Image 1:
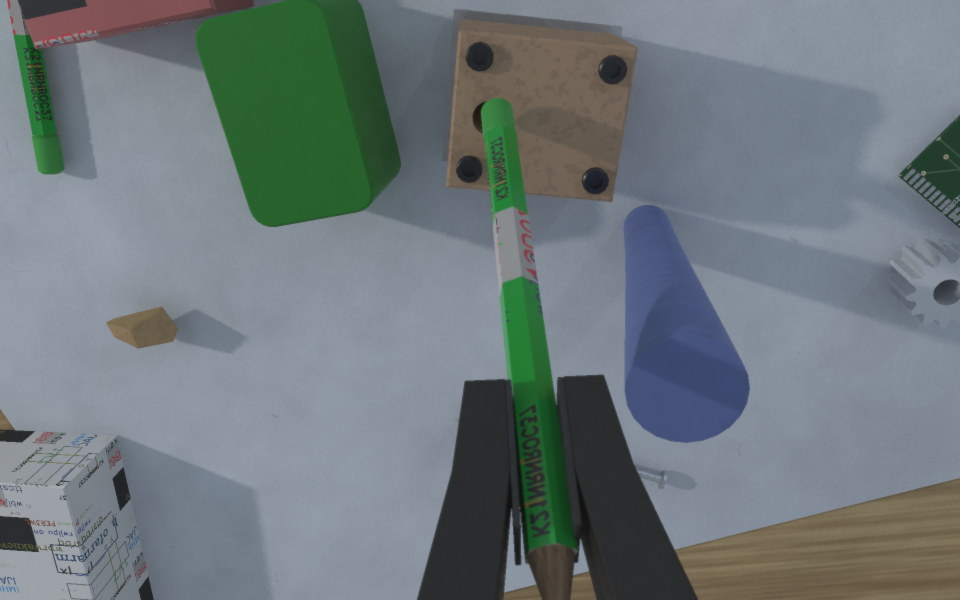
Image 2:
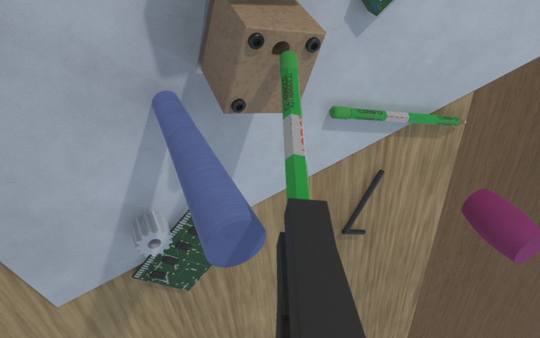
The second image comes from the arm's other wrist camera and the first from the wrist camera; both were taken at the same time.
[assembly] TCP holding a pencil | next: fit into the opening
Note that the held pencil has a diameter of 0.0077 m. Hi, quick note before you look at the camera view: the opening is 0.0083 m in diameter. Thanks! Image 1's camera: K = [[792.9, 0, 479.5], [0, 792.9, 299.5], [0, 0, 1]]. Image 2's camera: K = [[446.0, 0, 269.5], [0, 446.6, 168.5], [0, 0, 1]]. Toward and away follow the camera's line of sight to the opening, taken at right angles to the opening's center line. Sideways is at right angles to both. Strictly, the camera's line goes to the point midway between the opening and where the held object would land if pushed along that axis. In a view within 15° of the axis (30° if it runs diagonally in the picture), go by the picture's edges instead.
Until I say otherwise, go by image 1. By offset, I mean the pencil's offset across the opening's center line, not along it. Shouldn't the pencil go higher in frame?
No

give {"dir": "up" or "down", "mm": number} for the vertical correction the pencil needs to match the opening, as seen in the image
{"dir": "down", "mm": 2.5}

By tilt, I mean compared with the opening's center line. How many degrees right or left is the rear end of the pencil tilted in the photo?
2.6° right.

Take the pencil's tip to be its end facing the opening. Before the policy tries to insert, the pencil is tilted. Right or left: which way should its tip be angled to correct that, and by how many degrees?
Right, 2.6 degrees

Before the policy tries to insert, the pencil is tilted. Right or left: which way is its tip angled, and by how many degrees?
Left, 2.6 degrees

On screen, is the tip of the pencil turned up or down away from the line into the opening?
up

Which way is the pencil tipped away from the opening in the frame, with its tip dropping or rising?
rising

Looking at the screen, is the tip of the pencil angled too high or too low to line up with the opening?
Too high

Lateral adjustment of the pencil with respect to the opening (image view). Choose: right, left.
Left

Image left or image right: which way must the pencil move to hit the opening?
Image left
